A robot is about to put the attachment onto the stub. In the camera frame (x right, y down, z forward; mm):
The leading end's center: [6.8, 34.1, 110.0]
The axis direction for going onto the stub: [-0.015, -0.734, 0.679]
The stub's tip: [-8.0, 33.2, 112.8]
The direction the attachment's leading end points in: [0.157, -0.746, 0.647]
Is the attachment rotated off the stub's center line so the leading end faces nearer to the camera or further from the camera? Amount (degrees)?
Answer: nearer, 2°
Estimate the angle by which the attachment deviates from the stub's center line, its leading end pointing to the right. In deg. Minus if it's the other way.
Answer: +10
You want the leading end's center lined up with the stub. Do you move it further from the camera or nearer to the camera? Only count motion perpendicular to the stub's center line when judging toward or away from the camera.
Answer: further
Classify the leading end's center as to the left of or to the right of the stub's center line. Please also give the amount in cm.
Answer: right, 1.48 cm
